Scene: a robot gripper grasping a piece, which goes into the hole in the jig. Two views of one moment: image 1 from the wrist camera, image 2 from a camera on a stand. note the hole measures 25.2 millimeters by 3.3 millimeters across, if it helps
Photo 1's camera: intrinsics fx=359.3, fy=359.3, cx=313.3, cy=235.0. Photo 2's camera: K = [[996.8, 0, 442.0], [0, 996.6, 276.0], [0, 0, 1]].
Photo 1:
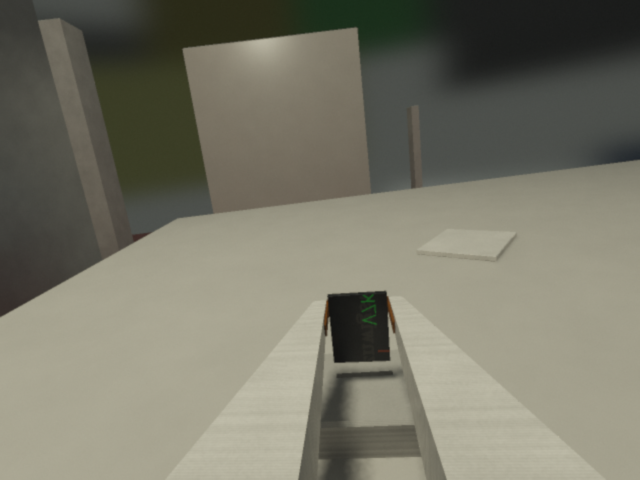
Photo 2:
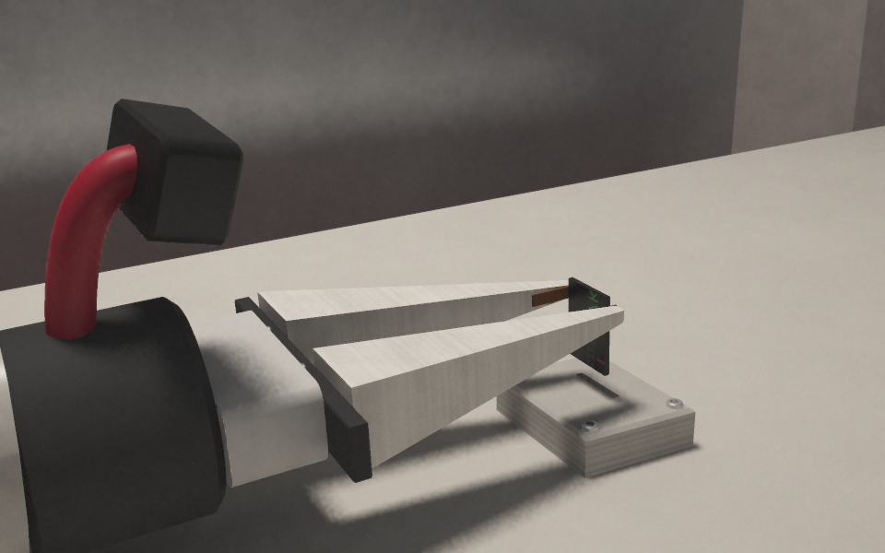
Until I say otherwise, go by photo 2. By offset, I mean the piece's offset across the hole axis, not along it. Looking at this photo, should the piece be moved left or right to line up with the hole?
It should be moved right.

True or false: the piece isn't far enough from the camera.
True

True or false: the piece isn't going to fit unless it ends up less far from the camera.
False

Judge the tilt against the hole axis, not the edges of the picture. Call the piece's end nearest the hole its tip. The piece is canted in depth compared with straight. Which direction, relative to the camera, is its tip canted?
Away from the camera
